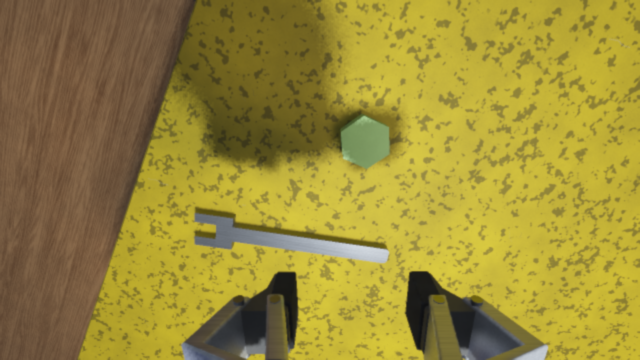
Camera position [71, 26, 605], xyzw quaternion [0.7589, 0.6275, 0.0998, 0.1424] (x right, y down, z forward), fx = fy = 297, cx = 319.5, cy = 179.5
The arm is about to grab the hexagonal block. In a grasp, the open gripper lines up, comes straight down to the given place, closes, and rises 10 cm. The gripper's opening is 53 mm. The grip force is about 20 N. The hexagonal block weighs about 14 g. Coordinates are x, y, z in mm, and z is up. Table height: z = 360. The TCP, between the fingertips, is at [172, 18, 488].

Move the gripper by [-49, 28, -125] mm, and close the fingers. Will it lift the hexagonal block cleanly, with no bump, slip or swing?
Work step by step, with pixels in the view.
Open fingertips: [332, 135] and [397, 133]
Their height above the table: 3 mm
Way in: clear.
The fingers overlap it by 10 mm from their tips.
Width at the pads: 37 mm
Once gripped, the pads press on it head-on.
Weight: about 14 g
Center of mass: [364, 141], 5 mm horizontally from the middle of where it's gripped
The pads can hold that.
Answer: Yes

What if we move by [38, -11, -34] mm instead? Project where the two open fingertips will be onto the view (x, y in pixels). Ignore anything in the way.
[299, 305] and [382, 306]

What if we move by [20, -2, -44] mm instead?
[308, 270] and [390, 270]
